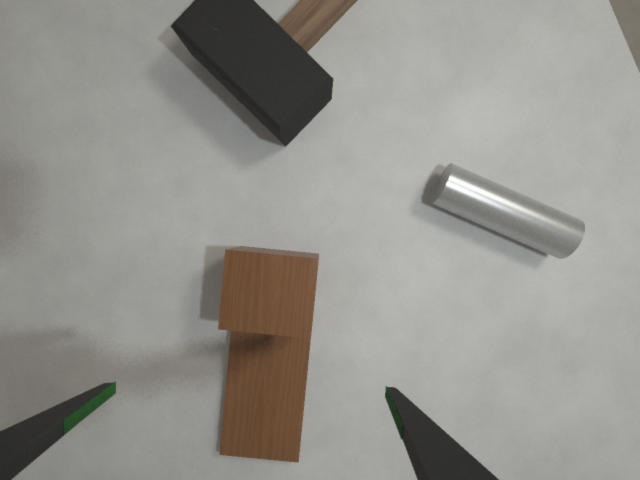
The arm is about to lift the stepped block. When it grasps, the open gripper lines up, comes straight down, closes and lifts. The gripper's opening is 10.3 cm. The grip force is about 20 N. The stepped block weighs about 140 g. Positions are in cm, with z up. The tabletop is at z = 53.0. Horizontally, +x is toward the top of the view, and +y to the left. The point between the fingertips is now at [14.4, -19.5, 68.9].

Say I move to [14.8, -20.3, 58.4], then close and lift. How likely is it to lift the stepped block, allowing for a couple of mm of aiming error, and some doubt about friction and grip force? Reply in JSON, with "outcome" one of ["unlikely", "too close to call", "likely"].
{"outcome": "too close to call"}

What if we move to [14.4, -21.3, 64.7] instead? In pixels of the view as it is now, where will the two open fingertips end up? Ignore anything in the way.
[197, 354] and [409, 357]
